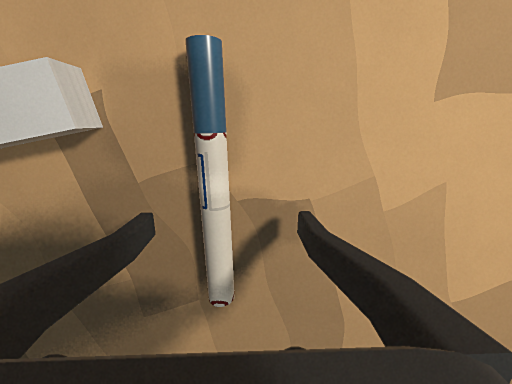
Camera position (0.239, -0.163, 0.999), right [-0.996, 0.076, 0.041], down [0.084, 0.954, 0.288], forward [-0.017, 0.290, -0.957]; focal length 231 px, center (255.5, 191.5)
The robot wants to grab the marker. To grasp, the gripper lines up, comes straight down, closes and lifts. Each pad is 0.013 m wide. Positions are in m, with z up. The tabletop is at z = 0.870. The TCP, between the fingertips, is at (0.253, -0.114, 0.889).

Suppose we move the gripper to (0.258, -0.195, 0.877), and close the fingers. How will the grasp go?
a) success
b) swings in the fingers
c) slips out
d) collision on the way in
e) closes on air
a

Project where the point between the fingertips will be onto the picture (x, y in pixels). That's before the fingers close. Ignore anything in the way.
(199, 51)
